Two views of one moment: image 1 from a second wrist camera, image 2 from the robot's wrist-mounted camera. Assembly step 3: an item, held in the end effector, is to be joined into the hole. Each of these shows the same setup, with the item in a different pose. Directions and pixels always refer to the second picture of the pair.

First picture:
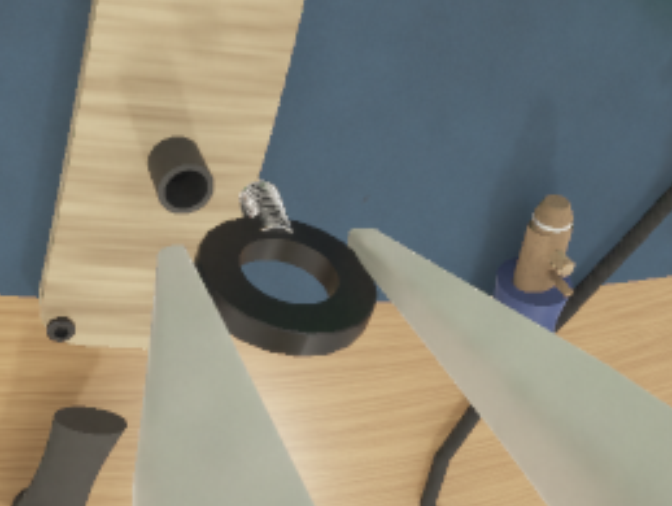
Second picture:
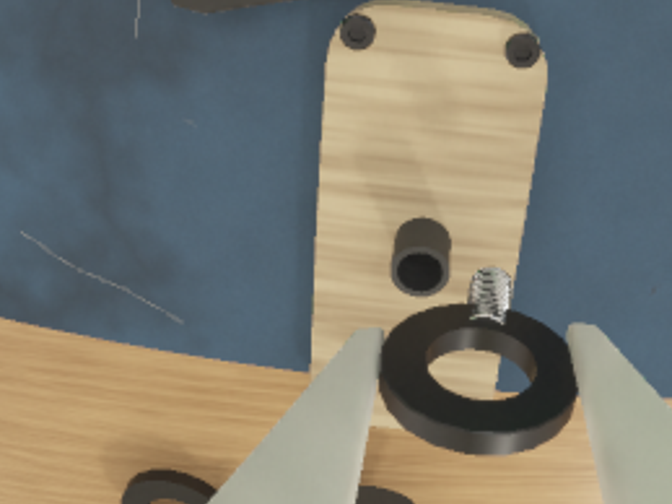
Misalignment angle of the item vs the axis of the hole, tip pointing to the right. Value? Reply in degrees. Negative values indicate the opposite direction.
+5.7

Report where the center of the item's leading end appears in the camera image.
[491, 283]

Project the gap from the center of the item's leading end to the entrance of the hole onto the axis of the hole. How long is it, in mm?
4 mm

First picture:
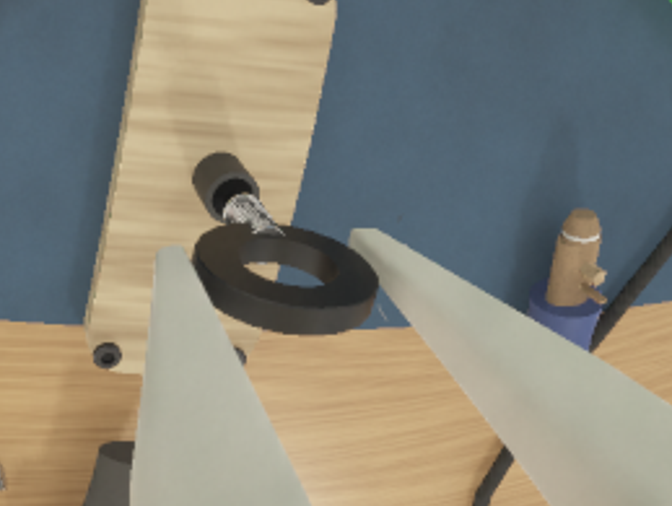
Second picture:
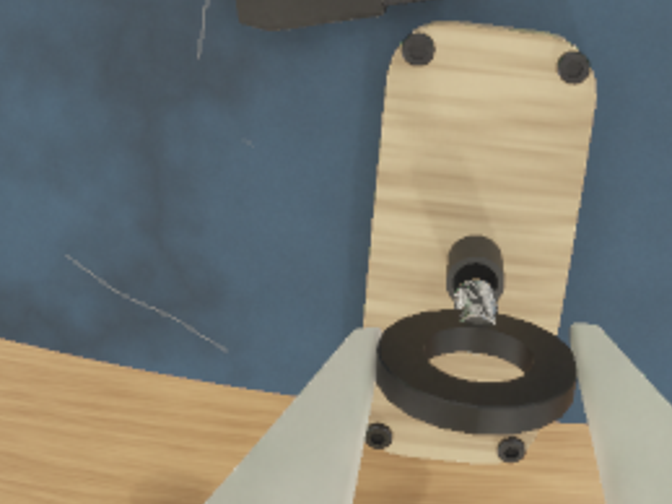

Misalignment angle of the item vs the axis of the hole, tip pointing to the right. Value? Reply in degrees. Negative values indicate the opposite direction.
0.0

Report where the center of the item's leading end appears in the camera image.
[475, 297]

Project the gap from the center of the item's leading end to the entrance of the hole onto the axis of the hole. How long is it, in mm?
6 mm

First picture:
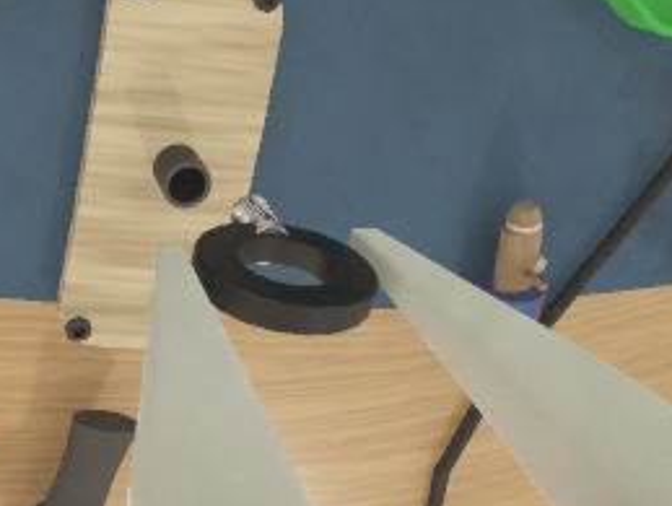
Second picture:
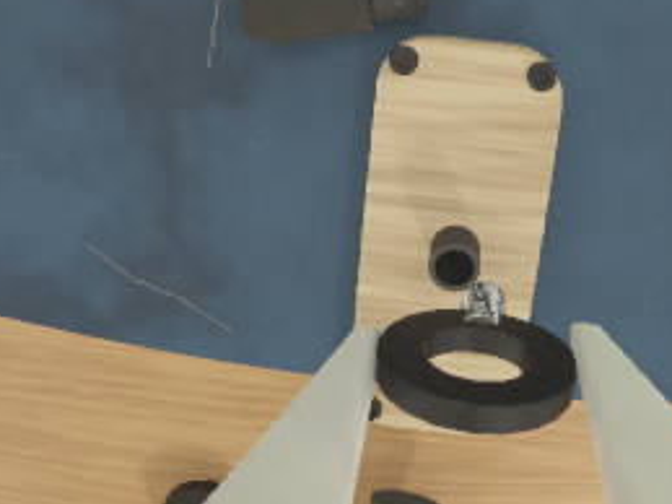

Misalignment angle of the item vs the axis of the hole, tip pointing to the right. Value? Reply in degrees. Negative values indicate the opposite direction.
+3.4

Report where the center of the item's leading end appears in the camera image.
[483, 298]

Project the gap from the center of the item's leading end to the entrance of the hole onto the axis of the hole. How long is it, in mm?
26 mm
